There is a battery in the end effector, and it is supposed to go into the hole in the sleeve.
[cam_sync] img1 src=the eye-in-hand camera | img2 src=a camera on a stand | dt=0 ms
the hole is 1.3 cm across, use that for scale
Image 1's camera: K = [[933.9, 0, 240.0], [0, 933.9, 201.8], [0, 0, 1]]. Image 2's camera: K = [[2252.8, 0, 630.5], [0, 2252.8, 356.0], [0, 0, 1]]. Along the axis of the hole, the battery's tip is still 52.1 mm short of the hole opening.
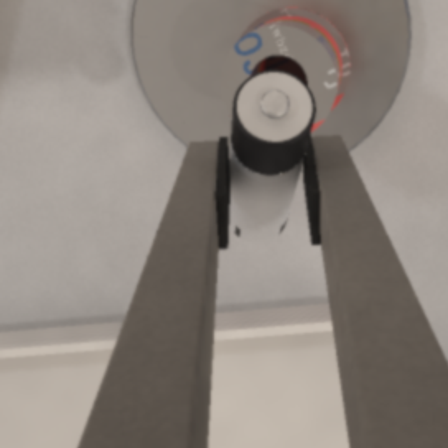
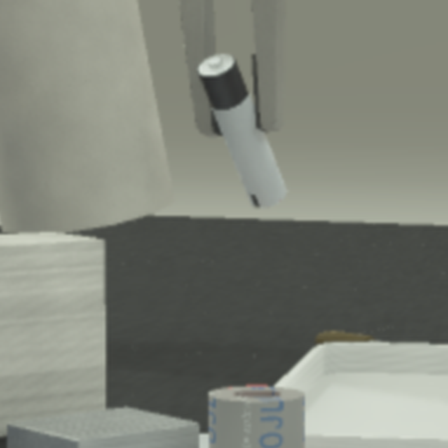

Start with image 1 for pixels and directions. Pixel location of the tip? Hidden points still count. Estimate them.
(257, 214)
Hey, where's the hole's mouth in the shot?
(278, 84)
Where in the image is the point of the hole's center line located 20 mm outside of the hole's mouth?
(267, 98)
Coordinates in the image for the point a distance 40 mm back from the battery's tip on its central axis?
(272, 119)
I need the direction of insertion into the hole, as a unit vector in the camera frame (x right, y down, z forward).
[0.14, -0.26, 0.96]
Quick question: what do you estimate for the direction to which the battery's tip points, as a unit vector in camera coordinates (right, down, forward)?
[-0.03, 0.32, 0.95]
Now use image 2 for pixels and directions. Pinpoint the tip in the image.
(268, 197)
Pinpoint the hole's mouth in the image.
(257, 393)
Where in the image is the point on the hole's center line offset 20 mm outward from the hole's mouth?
(257, 320)
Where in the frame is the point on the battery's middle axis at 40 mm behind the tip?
(221, 77)
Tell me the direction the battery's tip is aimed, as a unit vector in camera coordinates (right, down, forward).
[0.21, 0.74, 0.64]
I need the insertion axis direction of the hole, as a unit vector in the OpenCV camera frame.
[-0.03, 0.99, 0.15]
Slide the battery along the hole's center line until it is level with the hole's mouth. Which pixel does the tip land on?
(267, 385)
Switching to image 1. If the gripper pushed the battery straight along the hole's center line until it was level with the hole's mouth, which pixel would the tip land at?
(285, 151)
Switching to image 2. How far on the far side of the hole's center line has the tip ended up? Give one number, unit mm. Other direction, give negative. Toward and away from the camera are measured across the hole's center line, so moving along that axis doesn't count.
14.8
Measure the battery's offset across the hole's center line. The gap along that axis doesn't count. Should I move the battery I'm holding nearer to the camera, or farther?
I should move it nearer.
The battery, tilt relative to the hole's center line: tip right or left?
Right
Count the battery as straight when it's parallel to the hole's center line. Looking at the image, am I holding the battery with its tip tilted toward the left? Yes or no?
No
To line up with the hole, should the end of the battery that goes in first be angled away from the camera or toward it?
toward
